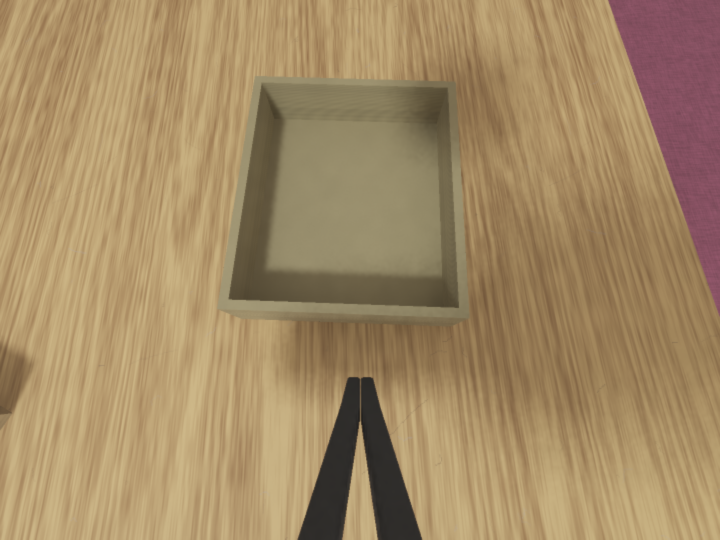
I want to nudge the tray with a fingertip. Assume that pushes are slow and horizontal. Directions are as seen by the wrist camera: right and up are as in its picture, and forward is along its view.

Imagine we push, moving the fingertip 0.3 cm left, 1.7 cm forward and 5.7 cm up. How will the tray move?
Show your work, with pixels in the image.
The push goes from [360, 386] to [354, 253].
In the image, it goes mostly up.
The center of mass is at [350, 202].
The push's line passes through the center of mass.
Pushing up, through the center of mass, slides it with almost no turn.
Answer: It slides along with almost no turn.

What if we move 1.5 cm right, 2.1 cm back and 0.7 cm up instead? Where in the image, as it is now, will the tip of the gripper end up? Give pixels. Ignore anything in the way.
[402, 387]

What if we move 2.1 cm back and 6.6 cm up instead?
[360, 221]

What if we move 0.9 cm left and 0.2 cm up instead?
[339, 381]

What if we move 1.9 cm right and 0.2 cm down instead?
[406, 390]

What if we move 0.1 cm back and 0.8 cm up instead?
[360, 367]
